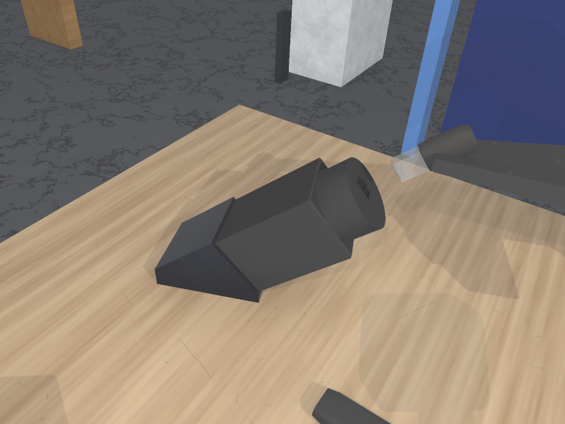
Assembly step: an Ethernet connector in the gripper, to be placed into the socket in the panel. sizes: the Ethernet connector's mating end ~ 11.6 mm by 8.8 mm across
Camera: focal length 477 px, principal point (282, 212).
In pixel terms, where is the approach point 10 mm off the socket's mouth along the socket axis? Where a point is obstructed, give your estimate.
(380, 179)
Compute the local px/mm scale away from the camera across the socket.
0.6
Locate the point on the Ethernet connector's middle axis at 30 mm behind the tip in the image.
(453, 144)
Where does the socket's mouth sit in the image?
(363, 187)
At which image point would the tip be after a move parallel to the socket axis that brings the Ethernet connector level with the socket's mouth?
(363, 185)
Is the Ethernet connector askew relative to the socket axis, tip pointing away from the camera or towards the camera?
Towards
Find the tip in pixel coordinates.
(395, 170)
